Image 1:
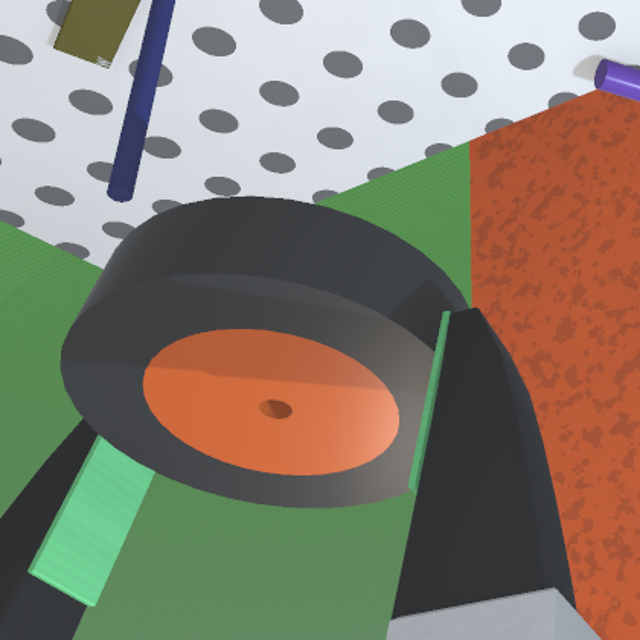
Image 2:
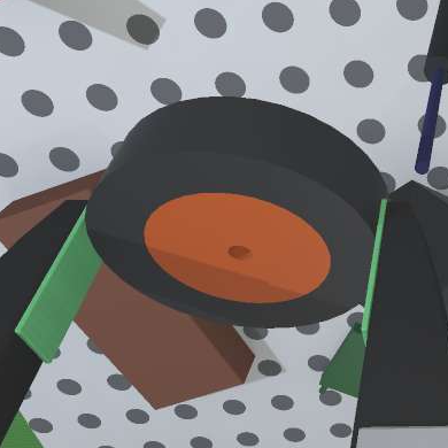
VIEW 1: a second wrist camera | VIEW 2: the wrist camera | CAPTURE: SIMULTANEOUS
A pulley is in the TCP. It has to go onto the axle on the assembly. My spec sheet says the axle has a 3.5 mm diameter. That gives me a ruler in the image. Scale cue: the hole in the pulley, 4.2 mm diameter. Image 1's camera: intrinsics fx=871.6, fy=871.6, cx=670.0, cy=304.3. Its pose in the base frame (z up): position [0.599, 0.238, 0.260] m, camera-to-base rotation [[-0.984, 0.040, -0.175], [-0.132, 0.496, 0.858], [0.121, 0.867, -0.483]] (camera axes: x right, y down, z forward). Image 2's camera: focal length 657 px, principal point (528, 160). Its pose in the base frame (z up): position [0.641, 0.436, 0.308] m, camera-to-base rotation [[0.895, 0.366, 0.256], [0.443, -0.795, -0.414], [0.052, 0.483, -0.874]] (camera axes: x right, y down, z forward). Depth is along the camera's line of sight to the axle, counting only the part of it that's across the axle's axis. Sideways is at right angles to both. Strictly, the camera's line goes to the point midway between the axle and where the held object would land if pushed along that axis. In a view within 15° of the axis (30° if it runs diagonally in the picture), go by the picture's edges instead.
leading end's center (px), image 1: (301, 328)
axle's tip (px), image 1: (119, 197)
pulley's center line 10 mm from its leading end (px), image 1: (284, 382)
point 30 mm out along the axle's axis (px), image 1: (79, 371)
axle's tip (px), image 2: (421, 169)
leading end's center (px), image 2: (261, 194)
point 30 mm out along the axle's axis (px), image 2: (408, 243)
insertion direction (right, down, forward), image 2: [-0.05, -0.48, 0.87]
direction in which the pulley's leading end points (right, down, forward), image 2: [-0.03, -0.69, 0.72]
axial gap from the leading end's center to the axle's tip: 26.5 mm
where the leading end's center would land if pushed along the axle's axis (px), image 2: (295, 133)
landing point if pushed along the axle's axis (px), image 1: (315, 181)

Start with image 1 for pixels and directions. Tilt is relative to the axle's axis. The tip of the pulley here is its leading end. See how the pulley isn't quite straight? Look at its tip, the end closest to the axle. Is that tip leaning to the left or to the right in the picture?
Right

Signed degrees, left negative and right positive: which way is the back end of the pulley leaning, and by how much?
-10.3°

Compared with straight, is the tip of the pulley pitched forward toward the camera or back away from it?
The tip is pitched back away from the camera.

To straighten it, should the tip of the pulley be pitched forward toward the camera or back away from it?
The tip should be pitched forward toward the camera.
